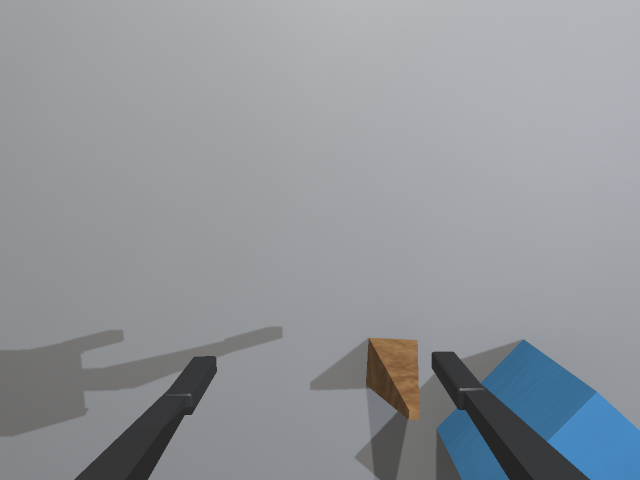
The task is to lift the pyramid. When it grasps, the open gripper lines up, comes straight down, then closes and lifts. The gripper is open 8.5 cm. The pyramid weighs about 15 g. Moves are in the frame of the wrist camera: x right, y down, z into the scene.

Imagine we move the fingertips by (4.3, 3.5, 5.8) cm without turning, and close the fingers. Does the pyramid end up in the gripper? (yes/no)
yes

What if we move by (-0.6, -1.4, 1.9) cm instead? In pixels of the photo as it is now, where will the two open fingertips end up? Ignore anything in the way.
(214, 319) and (407, 315)

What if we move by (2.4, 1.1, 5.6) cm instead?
(288, 355) and (450, 352)
